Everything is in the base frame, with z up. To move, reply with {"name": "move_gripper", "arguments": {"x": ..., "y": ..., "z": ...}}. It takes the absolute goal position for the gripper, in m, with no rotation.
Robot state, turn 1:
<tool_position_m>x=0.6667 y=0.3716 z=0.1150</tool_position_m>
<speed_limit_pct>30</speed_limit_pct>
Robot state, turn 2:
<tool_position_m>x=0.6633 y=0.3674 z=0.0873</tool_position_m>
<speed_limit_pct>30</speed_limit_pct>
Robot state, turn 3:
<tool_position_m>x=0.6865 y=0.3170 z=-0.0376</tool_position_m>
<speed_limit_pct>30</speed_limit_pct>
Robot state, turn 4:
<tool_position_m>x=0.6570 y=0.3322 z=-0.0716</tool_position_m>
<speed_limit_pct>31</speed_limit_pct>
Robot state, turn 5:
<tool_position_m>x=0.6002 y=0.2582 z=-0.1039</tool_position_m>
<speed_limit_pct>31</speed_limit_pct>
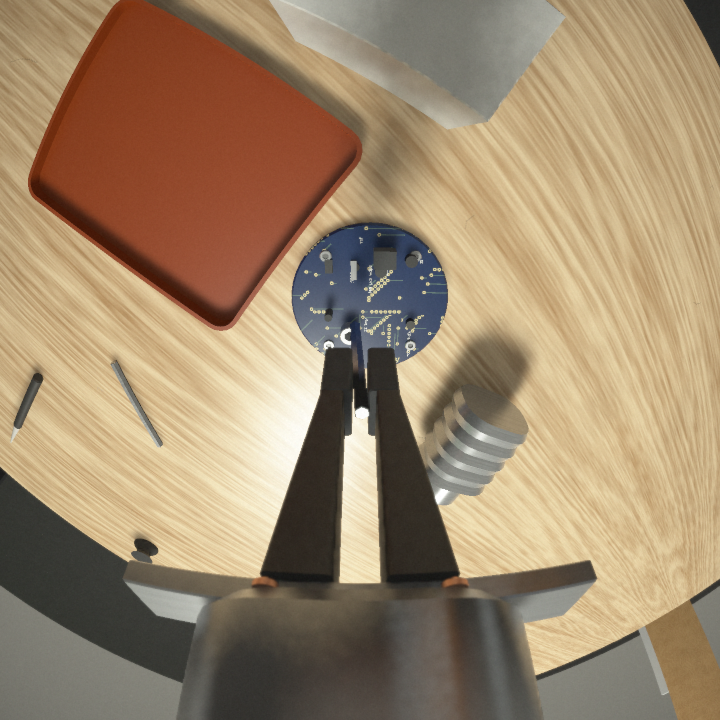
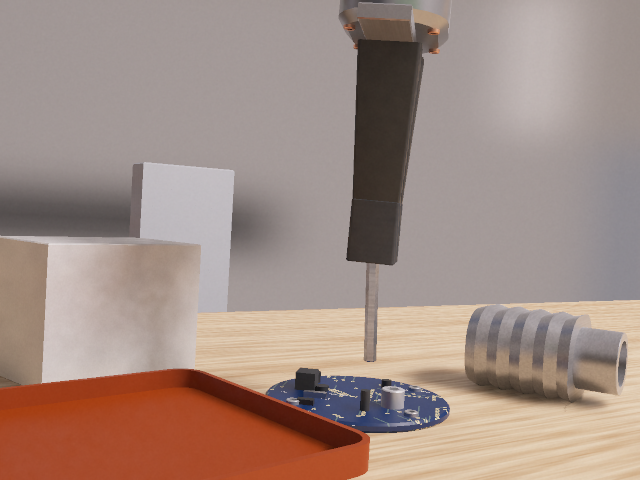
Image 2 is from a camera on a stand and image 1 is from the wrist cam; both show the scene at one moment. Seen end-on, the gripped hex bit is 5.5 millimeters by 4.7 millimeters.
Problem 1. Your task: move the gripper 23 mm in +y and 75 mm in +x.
{"name": "move_gripper", "arguments": {"x": 0.6752, "y": 0.2812, "z": -0.1039}}
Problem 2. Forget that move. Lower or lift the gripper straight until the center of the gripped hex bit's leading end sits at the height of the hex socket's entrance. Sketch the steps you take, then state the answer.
Now at x=0.6002 y=0.2582 z=-0.1039
Move by x=0.0000 y=0.0000 z=-0.0104
x: 0.6002 + 0.0000 = 0.6002
y: 0.2582 + 0.0000 = 0.2582
z: -0.1039 - 0.0104 = -0.1143
Answer: {"name": "move_gripper", "arguments": {"x": 0.6002, "y": 0.2582, "z": -0.1143}}
